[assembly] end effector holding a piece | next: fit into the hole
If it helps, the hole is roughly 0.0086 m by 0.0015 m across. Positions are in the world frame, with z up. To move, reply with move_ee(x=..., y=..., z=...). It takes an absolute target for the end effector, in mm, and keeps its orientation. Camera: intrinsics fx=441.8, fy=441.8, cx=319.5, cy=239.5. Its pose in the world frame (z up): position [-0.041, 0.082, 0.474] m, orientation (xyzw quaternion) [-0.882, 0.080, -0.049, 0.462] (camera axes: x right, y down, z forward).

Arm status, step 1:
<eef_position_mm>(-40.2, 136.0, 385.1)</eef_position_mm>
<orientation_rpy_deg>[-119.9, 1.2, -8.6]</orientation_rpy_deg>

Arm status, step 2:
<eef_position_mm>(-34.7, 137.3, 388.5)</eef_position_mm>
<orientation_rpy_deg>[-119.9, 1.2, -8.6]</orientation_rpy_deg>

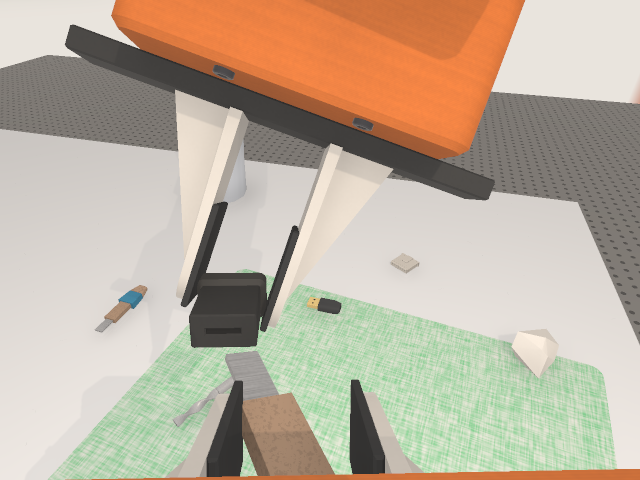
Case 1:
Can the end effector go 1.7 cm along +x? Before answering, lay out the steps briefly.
Now at (-34.7, 137.3, 388.5)
Move by (17.0, 0.0, 0.0)
x: -34.7 + 17.0 = -17.7
y: 137.3 + 0.0 = 137.3
z: 388.5 + 0.0 = 388.5
Answer: move_ee(x=-17.7, y=137.3, z=388.5)

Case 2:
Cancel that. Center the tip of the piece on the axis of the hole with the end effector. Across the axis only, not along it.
move_ee(x=-39.0, y=139.1, z=393.0)

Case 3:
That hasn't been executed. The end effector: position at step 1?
(-40.2, 136.0, 385.1)
